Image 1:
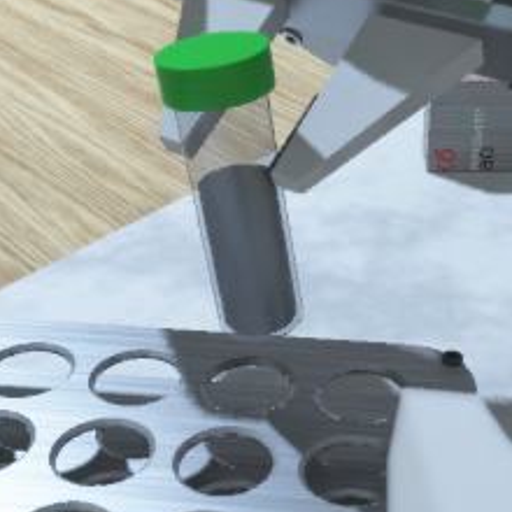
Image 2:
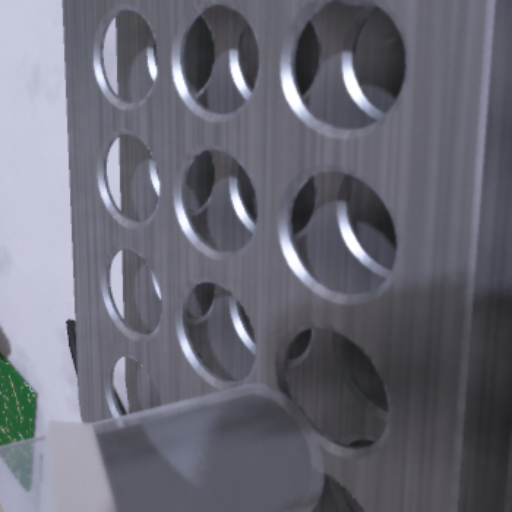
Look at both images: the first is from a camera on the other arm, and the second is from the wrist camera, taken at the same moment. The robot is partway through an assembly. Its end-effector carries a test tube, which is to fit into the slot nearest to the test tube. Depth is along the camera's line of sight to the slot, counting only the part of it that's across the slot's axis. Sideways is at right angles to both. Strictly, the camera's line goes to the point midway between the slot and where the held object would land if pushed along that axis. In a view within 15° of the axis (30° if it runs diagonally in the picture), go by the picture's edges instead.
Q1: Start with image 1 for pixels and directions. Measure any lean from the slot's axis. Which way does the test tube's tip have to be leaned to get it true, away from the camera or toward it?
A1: Away

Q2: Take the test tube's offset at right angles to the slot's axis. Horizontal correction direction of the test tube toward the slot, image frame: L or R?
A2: L

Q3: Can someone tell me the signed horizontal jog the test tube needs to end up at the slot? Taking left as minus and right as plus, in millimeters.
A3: -4 mm

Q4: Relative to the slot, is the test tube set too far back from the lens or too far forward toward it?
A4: Too far back from the lens, 2 mm.

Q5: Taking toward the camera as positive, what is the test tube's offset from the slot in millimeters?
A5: -2 mm

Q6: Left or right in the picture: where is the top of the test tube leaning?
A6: Left

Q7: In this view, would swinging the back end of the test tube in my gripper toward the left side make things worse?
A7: Yes

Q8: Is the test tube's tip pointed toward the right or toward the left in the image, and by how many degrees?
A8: Toward the right, 7°
